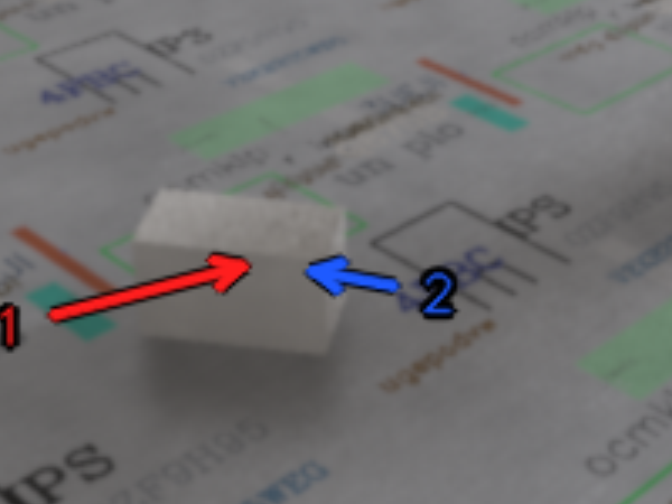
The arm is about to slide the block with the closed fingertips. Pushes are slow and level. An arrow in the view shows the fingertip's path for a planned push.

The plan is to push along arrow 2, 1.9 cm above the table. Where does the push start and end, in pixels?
From (393, 285) to (313, 271)

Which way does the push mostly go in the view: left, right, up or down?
left

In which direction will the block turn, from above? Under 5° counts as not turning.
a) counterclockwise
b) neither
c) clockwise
b
